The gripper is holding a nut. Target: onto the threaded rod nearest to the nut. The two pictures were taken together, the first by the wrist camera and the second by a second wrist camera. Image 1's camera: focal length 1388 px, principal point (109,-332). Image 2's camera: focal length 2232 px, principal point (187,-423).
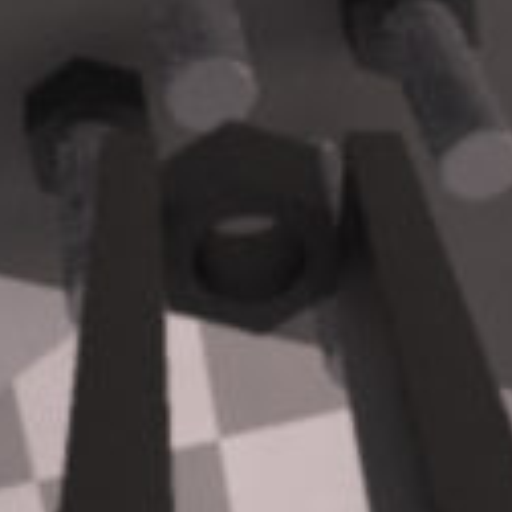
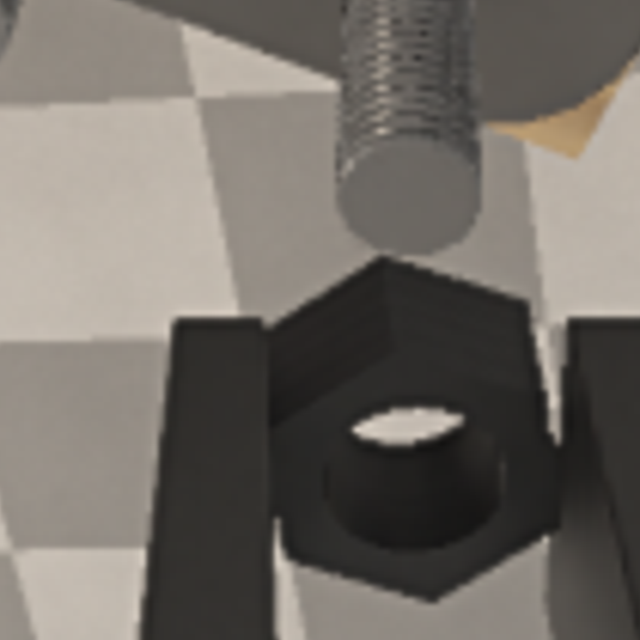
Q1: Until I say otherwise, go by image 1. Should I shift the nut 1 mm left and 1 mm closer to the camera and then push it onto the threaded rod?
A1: No. That move goes the wrong way. Swing the nut's rear end 5.0° right, pivoting on its leading end. Shift the nut 1 mm left and 1 mm farther from the camera. Then slide it straight on.
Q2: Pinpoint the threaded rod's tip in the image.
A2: (211,97)
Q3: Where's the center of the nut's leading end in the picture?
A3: (240,192)
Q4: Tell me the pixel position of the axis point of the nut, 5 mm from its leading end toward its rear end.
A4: (246,242)
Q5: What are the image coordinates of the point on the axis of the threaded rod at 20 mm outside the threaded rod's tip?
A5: (254,281)
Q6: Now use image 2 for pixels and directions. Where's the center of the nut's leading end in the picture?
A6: (400,374)
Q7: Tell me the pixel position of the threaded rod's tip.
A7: (408,200)
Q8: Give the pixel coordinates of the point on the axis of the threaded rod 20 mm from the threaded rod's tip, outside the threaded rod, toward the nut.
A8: (410,489)
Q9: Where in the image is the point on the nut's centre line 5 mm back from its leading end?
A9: (410,452)
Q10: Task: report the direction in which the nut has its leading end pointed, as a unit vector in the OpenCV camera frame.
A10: [0.00, -0.38, 0.93]
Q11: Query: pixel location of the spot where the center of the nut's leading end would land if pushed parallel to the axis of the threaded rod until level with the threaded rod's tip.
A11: (400,211)
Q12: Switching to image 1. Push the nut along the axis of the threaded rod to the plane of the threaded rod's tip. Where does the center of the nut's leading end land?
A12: (216,89)
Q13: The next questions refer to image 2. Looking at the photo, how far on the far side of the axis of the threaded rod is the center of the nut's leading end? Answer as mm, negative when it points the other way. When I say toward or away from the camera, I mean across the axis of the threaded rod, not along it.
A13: 1
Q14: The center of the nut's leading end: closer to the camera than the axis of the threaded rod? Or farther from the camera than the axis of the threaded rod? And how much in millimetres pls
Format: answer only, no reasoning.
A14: Farther, 1 mm
